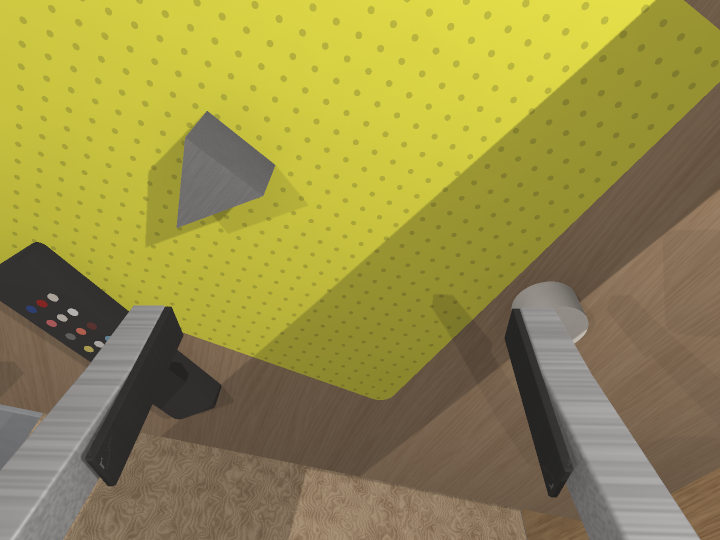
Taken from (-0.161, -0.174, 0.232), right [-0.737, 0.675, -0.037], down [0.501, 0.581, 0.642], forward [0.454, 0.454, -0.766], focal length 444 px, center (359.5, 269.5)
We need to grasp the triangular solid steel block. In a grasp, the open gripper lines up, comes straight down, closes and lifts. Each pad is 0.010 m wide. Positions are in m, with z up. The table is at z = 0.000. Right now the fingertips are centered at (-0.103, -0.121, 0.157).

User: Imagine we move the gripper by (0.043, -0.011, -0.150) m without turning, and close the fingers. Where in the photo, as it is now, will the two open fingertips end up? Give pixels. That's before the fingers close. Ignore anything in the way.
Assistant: (214, 143) and (363, 141)

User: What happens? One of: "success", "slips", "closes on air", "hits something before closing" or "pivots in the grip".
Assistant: hits something before closing

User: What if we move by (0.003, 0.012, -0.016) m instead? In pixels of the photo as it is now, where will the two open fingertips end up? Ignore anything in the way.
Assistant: (227, 305) and (508, 307)

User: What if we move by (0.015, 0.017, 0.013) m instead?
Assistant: (187, 417) and (502, 422)

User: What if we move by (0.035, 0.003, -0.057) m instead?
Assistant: (186, 257) and (396, 257)

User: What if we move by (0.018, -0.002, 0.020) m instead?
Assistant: (98, 412) and (451, 418)
